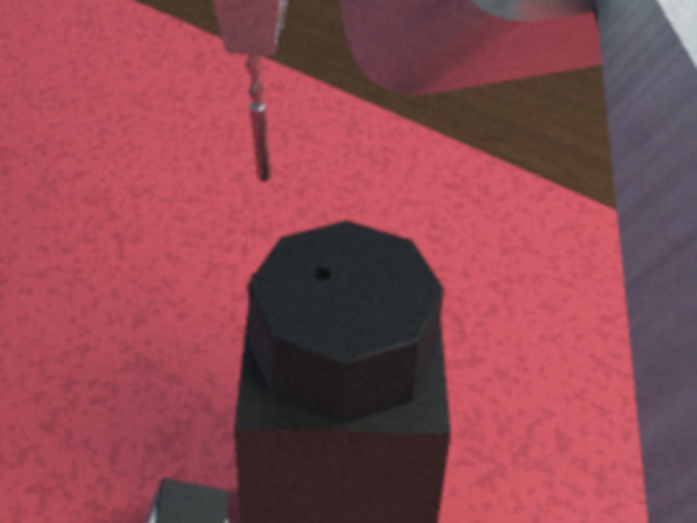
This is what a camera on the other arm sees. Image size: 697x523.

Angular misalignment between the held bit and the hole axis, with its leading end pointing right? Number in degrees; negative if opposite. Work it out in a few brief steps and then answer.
Leading end at (264, 176)
30 mm back along its center line: (255, 88)
If it were straight, that would be at (260, 67)
The difference has a component of 4.7 px left
At about 4.81 px/mm, that's 4.7 / 4.81 = 1.0 mm
Its rear end leans asin(1.0 / 30) = 2° that way, so its leading end points right
Answer: 2
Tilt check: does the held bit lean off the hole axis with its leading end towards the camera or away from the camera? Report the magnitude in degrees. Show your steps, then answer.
Leading end at (264, 176)
30 mm back along its center line: (255, 88)
If it were straight, that would be at (260, 67)
The difference has a component of 18.2 px towards the camera
At about 2.7 px/mm, that's 18.2 / 2.7 = 6.7 mm
Its rear end leans asin(6.7 / 30) = 13° that way, so its leading end points away from the camera
Answer: 13° away
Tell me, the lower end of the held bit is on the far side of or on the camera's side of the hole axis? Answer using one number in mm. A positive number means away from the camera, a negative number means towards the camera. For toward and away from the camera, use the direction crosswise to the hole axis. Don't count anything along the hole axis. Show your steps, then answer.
Leading end at (264, 176), hole at (322, 273)
Gap along the axis ≈ 19.0 mm
Pushed straight in, it lands at (266, 237)
Its miss has a component of 37.1 px away from the camera
Scale that way ≈ 2.97 px/mm
Offset = 37.1 / 2.97 = 12.5 mm
Answer: 12.5
